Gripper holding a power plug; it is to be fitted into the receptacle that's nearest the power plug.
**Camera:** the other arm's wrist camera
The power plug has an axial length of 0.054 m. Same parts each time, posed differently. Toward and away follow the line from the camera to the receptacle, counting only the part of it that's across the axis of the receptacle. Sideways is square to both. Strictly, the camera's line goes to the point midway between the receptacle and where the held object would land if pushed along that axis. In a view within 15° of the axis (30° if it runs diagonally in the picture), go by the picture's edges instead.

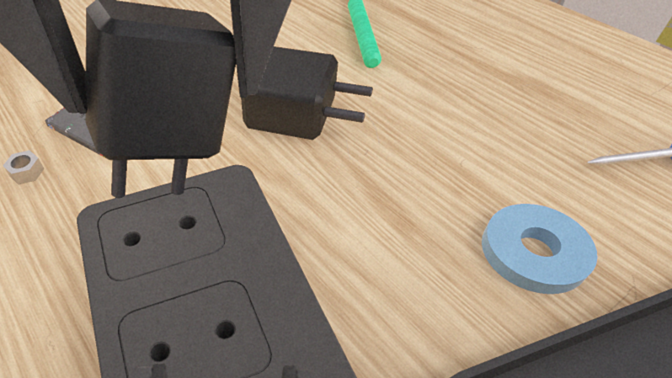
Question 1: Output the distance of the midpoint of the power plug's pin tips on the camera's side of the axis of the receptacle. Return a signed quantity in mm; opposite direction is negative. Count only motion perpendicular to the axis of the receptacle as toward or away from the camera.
-6.0
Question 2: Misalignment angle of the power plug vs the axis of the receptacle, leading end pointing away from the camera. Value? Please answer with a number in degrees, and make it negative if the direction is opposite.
-10
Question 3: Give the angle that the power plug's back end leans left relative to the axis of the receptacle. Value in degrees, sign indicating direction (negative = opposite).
-20
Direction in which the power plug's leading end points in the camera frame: [-0.21, 0.79, 0.57]

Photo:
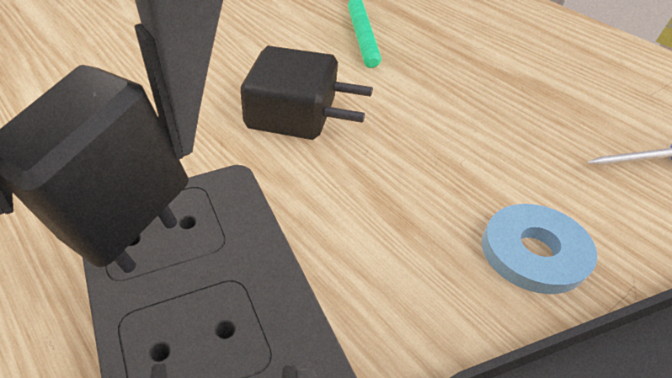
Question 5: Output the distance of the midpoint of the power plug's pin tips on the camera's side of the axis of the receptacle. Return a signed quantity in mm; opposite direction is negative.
8.1
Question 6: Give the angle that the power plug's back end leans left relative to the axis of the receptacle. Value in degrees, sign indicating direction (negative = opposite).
10
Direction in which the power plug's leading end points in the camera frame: [0.21, 0.56, 0.80]

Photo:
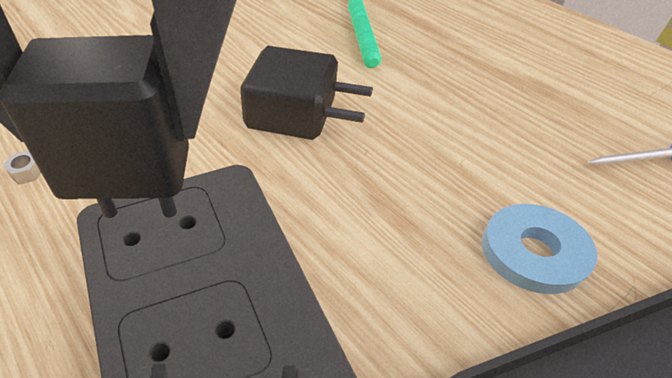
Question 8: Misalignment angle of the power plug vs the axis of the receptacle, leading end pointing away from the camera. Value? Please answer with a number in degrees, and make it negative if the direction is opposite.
0
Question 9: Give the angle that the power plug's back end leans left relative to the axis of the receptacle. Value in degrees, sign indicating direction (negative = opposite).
0
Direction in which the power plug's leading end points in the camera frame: [0.04, 0.61, 0.79]

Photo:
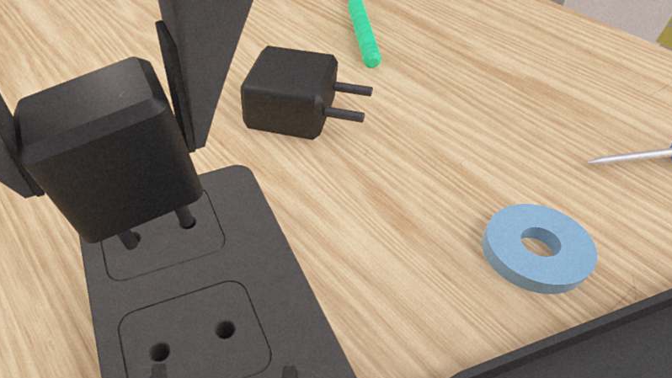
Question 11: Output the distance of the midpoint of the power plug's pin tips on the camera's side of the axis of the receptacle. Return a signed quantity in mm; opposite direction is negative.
4.0
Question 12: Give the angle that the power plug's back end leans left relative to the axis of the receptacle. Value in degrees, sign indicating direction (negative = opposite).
7
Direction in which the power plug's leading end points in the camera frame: [0.16, 0.57, 0.80]

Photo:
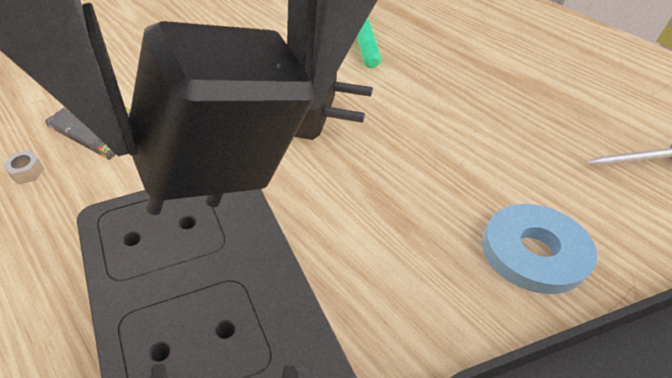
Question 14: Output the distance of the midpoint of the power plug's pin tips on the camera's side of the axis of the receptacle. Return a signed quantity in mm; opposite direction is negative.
6.6
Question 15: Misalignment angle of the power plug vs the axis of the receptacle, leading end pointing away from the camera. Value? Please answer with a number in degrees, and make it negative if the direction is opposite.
8
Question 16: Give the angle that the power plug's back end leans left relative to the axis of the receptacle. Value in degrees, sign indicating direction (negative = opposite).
-21
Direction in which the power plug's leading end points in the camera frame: [-0.34, 0.57, 0.75]

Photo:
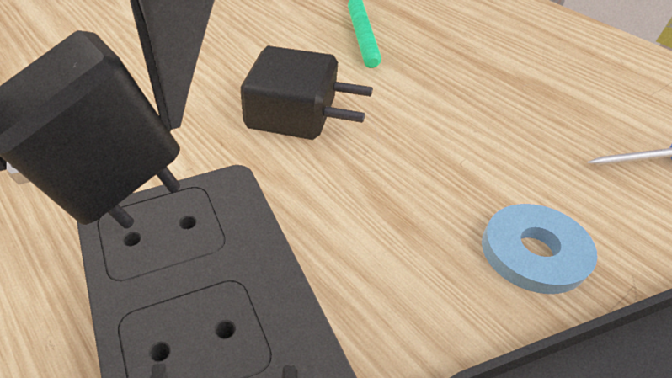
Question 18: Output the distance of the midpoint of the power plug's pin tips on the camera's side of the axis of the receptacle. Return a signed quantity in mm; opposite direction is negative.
-5.6
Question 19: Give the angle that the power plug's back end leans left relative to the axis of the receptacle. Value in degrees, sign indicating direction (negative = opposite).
17
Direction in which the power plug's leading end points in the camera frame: [0.31, 0.50, 0.81]

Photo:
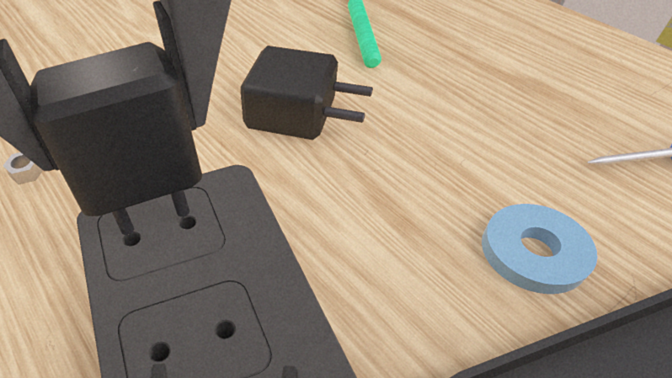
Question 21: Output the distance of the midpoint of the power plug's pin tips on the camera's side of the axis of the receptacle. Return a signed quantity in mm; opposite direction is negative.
-2.1
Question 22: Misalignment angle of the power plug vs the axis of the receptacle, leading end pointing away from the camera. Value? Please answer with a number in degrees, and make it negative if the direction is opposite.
-6
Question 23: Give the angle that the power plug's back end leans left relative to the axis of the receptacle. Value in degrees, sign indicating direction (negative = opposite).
2
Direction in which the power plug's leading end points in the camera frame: [0.11, 0.67, 0.74]

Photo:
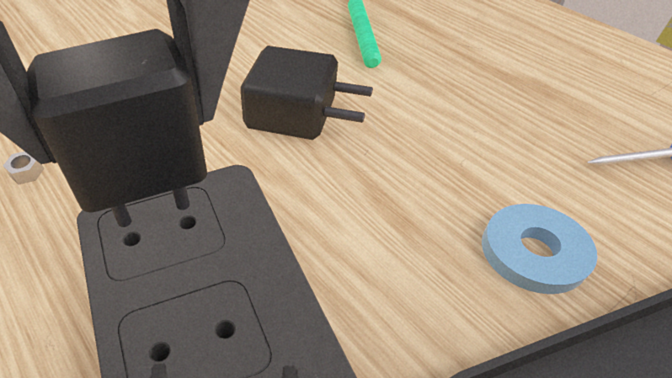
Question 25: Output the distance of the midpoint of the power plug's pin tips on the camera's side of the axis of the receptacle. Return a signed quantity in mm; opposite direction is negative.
0.0
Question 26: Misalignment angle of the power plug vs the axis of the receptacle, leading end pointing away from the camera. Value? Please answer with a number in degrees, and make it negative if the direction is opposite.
0
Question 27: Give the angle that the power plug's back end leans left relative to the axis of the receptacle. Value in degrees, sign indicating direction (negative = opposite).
0
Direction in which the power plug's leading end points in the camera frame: [0.04, 0.61, 0.79]
